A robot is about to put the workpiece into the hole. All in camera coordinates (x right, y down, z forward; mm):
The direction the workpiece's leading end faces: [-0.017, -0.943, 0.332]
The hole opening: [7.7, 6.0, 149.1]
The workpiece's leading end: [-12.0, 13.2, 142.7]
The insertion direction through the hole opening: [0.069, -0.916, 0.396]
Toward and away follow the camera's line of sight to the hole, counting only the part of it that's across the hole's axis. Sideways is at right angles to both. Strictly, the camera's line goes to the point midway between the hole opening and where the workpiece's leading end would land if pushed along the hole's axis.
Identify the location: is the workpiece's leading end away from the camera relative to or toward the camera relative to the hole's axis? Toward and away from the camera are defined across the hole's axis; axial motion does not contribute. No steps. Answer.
Toward
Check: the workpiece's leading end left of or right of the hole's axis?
Left
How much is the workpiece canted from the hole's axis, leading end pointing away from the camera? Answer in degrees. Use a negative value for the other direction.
-4
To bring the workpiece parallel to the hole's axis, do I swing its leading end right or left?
Right
